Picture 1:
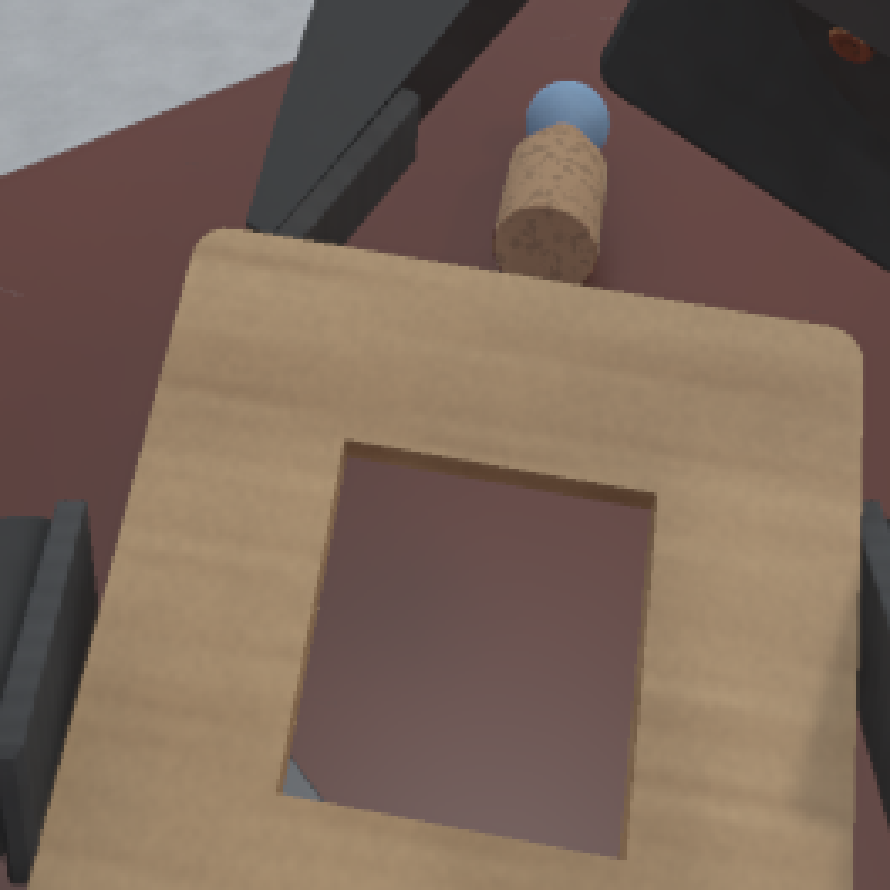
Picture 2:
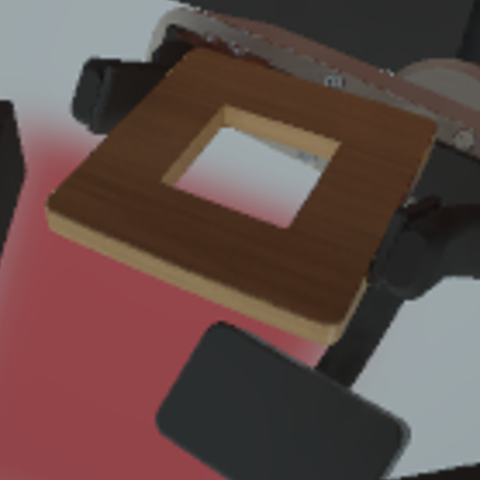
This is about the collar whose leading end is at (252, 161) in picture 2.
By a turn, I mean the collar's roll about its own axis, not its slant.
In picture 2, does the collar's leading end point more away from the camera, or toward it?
Toward
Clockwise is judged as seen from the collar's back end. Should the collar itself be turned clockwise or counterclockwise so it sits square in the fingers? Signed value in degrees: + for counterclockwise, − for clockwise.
+9
